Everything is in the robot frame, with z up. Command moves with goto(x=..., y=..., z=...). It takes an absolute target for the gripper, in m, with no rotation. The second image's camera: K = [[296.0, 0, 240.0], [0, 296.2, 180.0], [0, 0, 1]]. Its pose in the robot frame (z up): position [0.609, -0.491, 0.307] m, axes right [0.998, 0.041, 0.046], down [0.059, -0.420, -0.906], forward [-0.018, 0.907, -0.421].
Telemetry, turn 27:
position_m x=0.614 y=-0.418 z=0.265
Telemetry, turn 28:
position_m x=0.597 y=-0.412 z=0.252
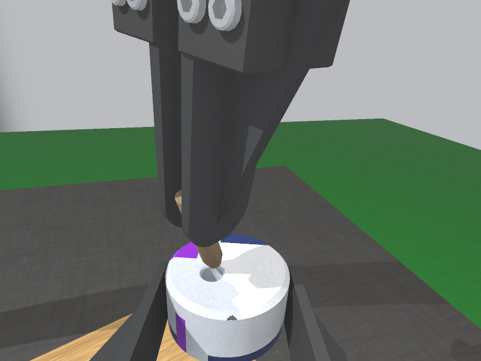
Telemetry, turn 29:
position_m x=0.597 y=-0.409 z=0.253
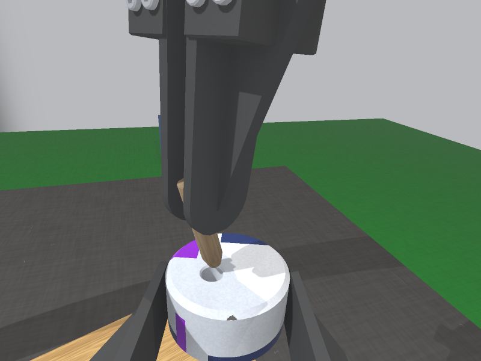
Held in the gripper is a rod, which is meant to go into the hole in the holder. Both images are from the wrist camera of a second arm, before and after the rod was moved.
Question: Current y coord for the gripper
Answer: -0.409

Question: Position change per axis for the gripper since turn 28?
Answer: x=0.000 y=0.003 z=0.001
